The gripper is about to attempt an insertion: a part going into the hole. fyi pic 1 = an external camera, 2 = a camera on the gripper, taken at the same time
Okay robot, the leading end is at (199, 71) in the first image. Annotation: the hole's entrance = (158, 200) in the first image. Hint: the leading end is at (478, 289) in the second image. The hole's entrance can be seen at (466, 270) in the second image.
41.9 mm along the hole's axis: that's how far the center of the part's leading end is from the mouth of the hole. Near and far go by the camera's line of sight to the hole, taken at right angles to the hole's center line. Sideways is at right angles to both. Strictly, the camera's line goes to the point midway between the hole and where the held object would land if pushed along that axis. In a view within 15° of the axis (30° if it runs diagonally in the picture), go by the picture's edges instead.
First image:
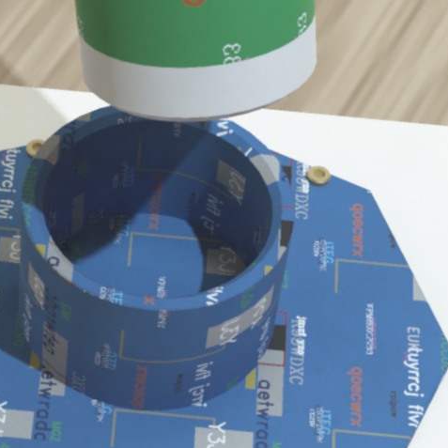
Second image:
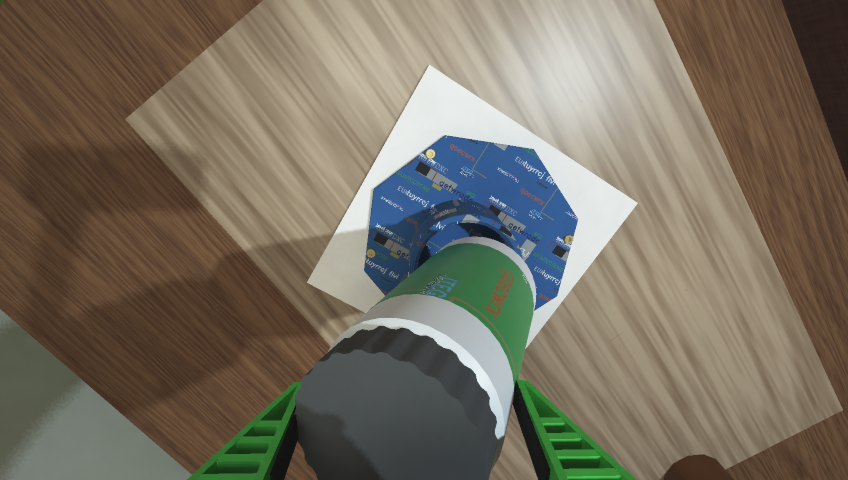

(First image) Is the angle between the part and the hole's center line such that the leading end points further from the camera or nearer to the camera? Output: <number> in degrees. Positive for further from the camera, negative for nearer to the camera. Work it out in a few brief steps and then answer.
If it were straight, the part would be seen about 44° from end-on
It's seen about 64° from end-on
Its rear end leans 64 - 44 = 20° further from the camera, so its leading end points nearer to the camera
So: -20
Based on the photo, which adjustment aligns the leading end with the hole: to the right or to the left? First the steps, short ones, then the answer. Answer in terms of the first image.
Leading end at (199, 71), hole at (158, 200)
Gap along the axis ≈ 41.9 mm
Pushed straight in, it lands at (184, 192)
Its miss has a component of 24.6 px to the right
Scale that way ≈ 4.15 px/mm
Offset = 24.6 / 4.15 = 5.9 mm
So: Left
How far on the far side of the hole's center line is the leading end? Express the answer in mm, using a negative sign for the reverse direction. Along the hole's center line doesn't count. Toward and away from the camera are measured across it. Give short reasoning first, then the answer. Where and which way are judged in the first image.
The first image: leading end at (199, 71), hole at (158, 200)
The second image: leading end at (478, 289), hole at (466, 270)
Let g be the gap along the axis, d the offset away from the first image's camera, and s the offset to the right in the first image
s ≈ 5.9 mm
In the first image it looks 29.7 mm out along the axis: 0.65 g + 0.76 d - 0.01 s = 29.7
In the second image it looks 10.5 mm out along the axis: 0.39 g - 0.73 d - 0.56 s = 10.5
Solving: g = 41.8 mm, d = 3.4 mm
So: 3.4
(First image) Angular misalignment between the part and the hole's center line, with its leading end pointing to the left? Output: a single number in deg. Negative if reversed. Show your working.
Leading end at (199, 71)
10 mm back along its center line: (196, 30)
If it were straight, that would be at (203, 39)
The difference has a component of 7.4 px to the left
At about 4.51 px/mm, that's 7.4 / 4.51 = 1.6 mm
Its rear end leans asin(1.6 / 10) = 9° that way, so its leading end points to the right
So: -9
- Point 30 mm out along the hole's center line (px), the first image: (167, 115)
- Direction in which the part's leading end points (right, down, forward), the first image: [0.08, 0.83, 0.55]
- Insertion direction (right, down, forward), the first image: [-0.05, 0.58, 0.81]
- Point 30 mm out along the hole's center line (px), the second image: (473, 292)
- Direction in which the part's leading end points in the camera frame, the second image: [0.34, -0.24, 0.91]
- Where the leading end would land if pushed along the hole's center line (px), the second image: (467, 259)
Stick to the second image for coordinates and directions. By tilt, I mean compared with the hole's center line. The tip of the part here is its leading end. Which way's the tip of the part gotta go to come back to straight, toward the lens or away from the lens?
Toward
